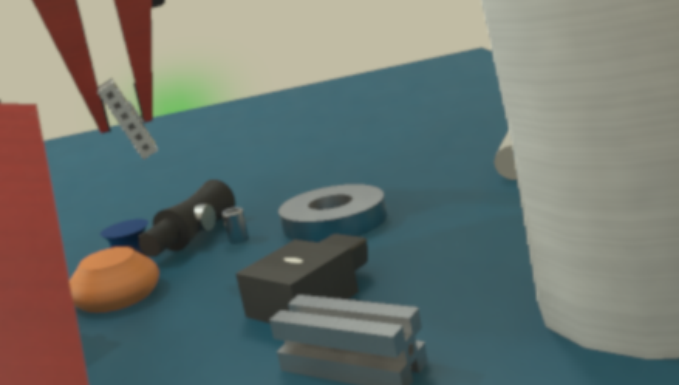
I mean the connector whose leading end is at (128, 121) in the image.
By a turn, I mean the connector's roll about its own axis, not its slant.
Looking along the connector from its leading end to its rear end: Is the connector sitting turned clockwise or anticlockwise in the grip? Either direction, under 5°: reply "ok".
Anticlockwise
